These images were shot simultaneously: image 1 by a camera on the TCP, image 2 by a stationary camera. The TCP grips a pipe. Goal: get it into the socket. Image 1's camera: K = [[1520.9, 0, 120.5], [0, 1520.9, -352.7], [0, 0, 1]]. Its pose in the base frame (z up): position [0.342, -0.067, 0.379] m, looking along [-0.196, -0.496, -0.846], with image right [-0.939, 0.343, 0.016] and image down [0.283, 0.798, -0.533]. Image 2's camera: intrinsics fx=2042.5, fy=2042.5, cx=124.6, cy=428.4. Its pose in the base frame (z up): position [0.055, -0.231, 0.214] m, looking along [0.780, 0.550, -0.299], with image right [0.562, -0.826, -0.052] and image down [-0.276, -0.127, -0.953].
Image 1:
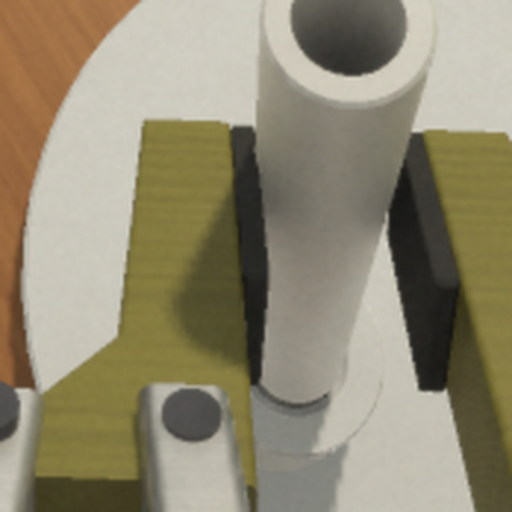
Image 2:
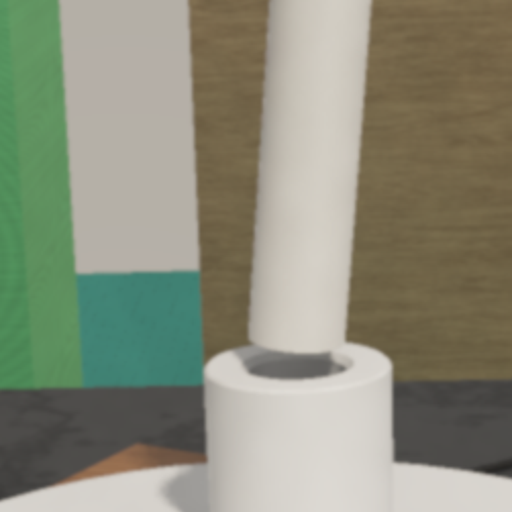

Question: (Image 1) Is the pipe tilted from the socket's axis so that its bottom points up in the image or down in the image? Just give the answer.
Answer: Down
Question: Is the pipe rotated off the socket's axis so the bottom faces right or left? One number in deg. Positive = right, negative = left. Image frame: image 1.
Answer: +4.4
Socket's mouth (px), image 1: [293, 354]
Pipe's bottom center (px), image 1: [296, 350]
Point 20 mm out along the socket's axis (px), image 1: [309, 333]
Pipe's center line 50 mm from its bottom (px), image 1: [309, 265]
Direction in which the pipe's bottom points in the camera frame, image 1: [0.06, 0.58, 0.81]
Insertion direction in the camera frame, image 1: [-0.02, 0.53, 0.85]
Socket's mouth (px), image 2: [297, 364]
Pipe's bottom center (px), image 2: [296, 340]
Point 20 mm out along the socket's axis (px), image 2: [293, 229]
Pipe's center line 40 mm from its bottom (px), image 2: [315, 62]
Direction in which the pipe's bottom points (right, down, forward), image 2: [-0.04, 0.95, 0.30]
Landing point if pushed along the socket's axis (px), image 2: [296, 364]
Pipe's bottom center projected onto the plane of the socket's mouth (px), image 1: [293, 354]
